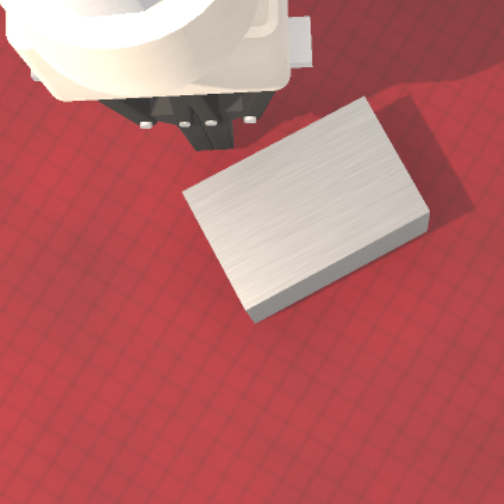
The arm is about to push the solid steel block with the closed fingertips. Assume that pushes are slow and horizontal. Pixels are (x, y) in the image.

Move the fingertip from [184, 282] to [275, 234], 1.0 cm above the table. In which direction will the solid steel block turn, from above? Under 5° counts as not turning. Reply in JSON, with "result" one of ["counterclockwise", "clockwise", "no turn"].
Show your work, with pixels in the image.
In the image, it goes mostly right.
The center of mass is at [308, 212]. Projected to the push's height, it's at [309, 216].
The push's line passes through the center of mass.
Pushing right, through the center of mass, slides it with almost no turn.
Answer: {"result": "no turn"}
